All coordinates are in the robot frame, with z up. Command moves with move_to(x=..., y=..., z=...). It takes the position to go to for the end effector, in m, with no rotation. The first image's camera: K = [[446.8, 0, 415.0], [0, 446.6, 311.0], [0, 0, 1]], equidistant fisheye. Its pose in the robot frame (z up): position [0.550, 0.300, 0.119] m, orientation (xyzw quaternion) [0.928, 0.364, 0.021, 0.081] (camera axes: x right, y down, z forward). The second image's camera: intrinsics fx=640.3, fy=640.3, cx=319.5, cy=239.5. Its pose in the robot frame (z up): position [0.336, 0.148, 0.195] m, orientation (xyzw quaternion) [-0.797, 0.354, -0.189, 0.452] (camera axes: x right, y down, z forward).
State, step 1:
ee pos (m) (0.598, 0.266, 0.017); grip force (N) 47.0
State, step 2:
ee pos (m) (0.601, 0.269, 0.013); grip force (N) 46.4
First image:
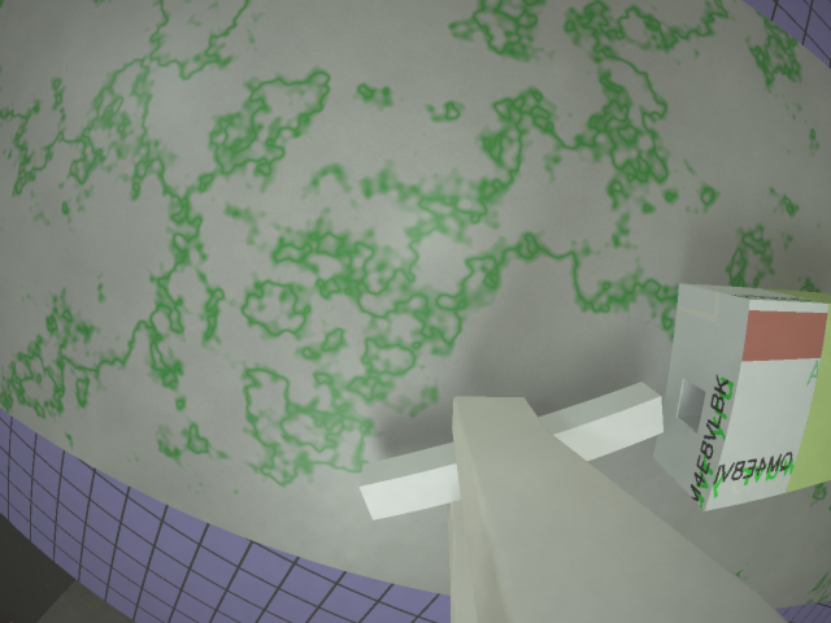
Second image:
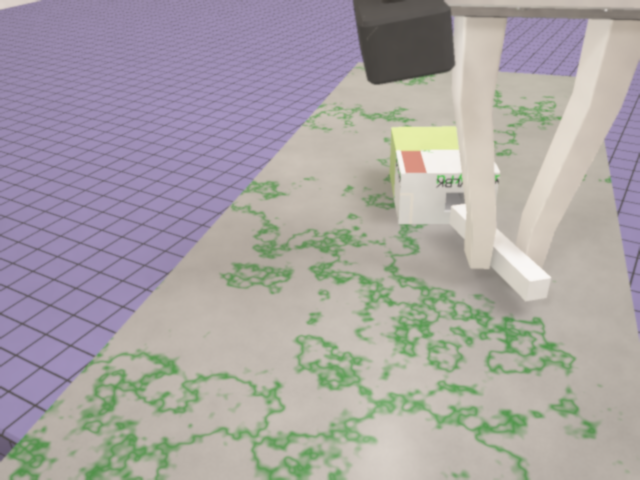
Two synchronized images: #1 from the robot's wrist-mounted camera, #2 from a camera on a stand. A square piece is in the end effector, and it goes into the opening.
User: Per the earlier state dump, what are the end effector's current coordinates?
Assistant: (0.601, 0.269, 0.013)
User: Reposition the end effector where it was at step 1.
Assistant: move_to(x=0.598, y=0.266, z=0.017)
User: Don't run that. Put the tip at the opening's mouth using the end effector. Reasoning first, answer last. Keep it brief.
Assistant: Now at (0.601, 0.269, 0.013)
Move by (0.009, 0.008, 0.001)
x: 0.601 + 0.009 = 0.610
y: 0.269 + 0.008 = 0.277
z: 0.013 + 0.001 = 0.014
Final answer: move_to(x=0.610, y=0.277, z=0.014)
